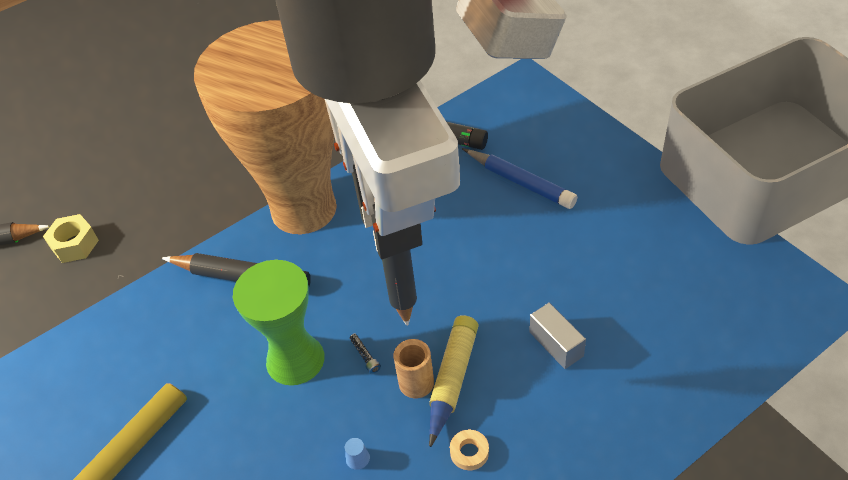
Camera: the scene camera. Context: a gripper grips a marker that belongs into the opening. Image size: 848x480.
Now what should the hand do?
It's lined up and straight, so slide it straight in.
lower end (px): (407, 324)
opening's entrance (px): (411, 354)
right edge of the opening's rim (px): (424, 352)
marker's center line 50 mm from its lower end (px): (399, 274)
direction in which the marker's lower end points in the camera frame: [0.07, 0.64, 0.77]
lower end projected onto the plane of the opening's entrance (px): (412, 354)
